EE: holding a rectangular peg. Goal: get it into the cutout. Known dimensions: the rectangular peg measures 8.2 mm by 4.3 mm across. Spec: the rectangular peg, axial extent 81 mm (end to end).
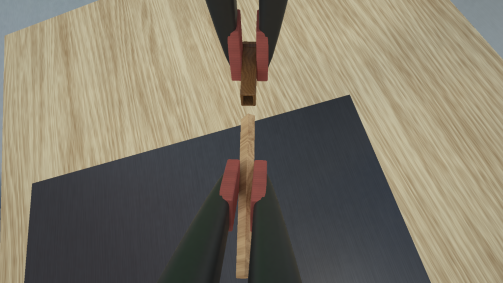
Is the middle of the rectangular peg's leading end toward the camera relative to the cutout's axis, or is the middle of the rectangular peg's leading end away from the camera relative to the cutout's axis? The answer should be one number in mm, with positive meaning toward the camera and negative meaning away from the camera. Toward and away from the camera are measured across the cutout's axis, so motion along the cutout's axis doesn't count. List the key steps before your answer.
Leading end at [247, 117], cutout at [248, 100]
Gap along the axis ≈ 8.5 mm
Pushed straight in, it lands at [248, 104]
Its miss has a component of 3.8 px away from the camera
Scale that way ≈ 0.96 px/mm
Offset = 3.8 / 0.96 = 4.0 mm
Final answer: -4.0
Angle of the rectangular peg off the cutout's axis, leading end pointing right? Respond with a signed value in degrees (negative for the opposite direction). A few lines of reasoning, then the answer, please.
Leading end at [247, 117]
50 mm back along its center line: [245, 208]
If it were straight, that would be at [243, 208]
The difference has a component of 2.0 px right
At about 2.07 px/mm, that's 2.0 / 2.07 = 1.0 mm
Its back end leans asin(1.0 / 50) = 1° that way, so its leading end points left
Final answer: -1
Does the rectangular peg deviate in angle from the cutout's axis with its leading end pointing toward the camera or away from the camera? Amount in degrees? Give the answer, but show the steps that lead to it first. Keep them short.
Leading end at [247, 117]
50 mm back along its center line: [245, 208]
If it were straight, that would be at [243, 208]
The difference has a component of 0.1 px toward the camera
At about 0.54 px/mm, that's 0.1 / 0.54 = 0.2 mm
Its back end leans asin(0.2 / 50) = 0° that way
Final answer: 0°
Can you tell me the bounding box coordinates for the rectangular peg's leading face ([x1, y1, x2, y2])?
[240, 113, 255, 121]
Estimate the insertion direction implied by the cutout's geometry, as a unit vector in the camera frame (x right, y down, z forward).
[0.03, -0.90, 0.43]
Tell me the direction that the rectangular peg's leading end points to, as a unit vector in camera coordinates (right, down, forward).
[0.02, -0.90, 0.43]
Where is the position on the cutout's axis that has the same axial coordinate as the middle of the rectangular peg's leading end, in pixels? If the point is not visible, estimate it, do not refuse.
[247, 114]
